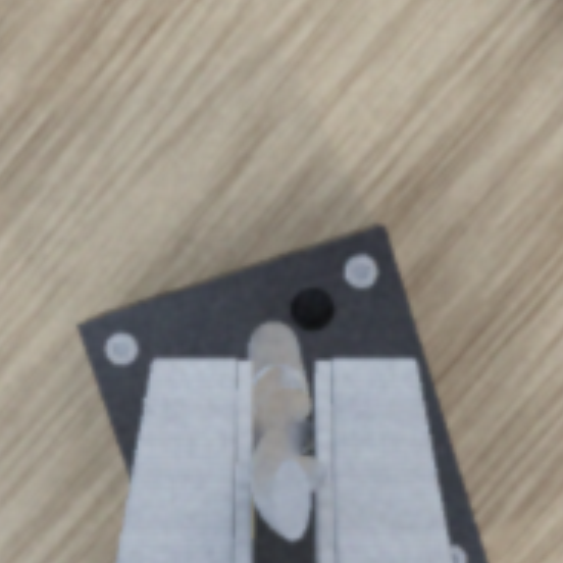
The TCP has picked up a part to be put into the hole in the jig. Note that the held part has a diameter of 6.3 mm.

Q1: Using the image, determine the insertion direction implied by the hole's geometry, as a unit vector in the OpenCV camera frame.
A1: [0.00, -0.17, 0.99]

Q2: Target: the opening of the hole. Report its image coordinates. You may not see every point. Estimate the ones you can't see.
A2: [312, 309]

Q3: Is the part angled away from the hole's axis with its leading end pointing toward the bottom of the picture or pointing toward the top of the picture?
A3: up

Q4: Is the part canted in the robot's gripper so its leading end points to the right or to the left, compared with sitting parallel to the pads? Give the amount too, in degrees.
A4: 1° left

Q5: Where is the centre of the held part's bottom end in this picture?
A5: [273, 345]

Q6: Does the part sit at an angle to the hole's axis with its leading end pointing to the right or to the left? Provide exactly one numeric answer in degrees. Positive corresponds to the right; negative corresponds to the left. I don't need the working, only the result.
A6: -1

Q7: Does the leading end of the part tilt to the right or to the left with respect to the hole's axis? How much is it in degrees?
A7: 1° left

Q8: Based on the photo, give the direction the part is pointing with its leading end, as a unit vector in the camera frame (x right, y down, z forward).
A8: [-0.02, -0.21, 0.98]

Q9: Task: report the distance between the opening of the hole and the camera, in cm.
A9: 21.8 cm

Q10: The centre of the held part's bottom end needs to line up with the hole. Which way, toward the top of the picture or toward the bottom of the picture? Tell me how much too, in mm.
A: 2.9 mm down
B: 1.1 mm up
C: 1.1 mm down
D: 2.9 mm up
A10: D

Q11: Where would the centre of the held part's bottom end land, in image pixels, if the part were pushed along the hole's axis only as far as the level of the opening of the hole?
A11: [274, 328]

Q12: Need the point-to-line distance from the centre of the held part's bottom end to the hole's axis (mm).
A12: 6.4

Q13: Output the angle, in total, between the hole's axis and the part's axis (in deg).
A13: 3
